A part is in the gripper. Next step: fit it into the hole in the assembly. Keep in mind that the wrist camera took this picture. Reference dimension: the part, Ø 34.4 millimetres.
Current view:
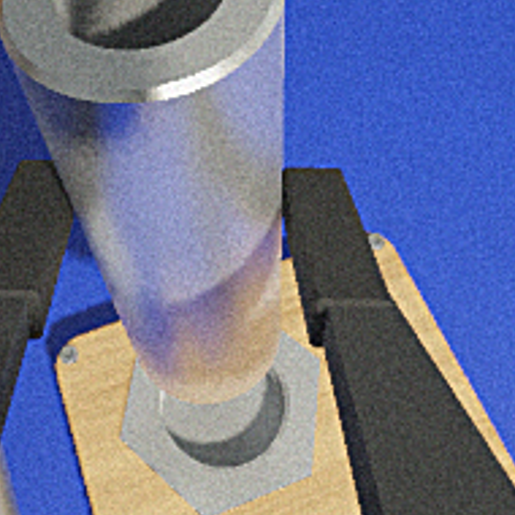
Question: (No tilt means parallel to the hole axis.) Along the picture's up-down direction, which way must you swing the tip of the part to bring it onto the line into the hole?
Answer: Upward

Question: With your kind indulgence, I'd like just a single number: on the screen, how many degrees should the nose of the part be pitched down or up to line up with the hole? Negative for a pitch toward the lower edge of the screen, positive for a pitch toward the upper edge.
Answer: +5°

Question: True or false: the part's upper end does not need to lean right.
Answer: false

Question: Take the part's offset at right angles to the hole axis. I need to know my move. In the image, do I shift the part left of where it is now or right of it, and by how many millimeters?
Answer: Right of it, 4.9 mm

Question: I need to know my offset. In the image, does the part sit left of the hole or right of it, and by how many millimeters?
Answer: Left of it, 4.9 mm

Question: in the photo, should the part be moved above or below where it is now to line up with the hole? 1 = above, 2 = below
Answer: 2
